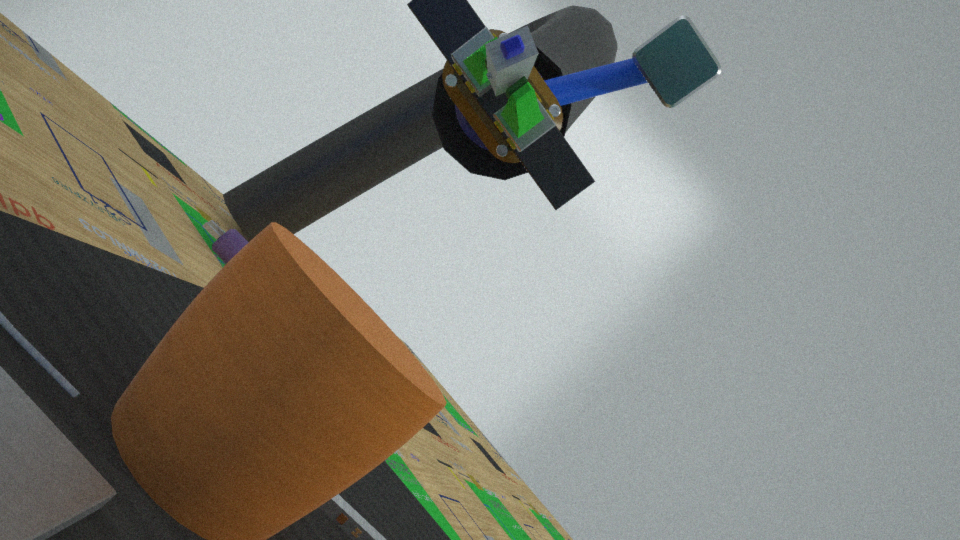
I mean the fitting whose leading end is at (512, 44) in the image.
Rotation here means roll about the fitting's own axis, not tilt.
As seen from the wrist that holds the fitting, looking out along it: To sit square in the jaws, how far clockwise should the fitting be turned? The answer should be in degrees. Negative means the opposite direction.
14
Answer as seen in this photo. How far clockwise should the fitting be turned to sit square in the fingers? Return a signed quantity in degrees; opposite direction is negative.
-14
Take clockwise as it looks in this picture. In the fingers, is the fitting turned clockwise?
Yes
